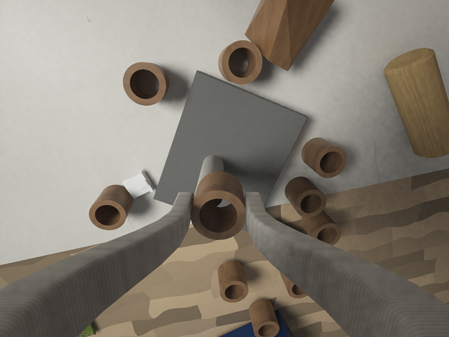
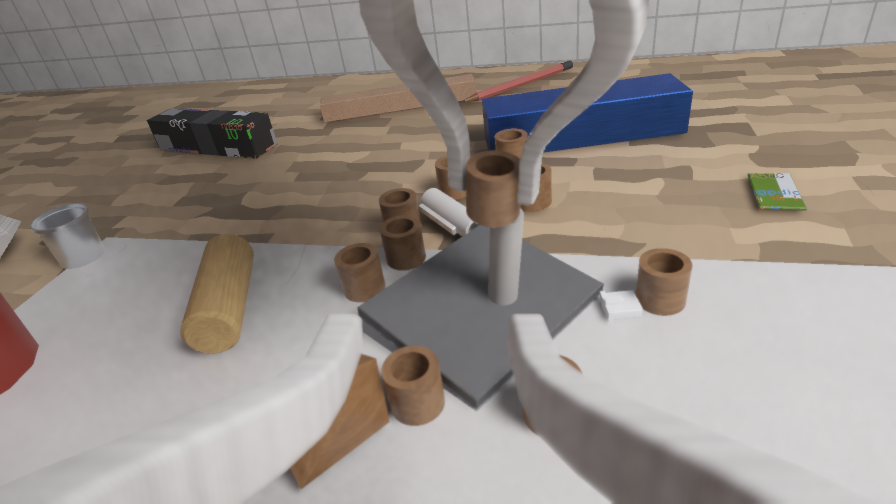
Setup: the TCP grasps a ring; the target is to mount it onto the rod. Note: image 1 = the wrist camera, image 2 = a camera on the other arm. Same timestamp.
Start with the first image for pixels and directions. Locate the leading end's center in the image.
(220,192)

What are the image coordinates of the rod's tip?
(208,195)

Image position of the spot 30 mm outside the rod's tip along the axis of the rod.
(203,234)

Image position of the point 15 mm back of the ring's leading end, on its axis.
(218,209)

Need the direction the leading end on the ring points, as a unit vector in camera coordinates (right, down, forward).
[0.01, -0.31, 0.95]

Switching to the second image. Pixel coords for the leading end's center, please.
(492,211)

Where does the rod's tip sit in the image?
(507,213)

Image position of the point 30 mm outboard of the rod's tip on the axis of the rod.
(510,143)

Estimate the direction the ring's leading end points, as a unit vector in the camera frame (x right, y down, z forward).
[0.01, 0.76, 0.65]

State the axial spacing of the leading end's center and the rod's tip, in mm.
1.3

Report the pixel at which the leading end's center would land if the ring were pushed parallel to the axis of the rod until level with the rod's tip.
(492,213)

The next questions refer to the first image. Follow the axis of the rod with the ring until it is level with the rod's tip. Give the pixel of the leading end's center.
(220,191)
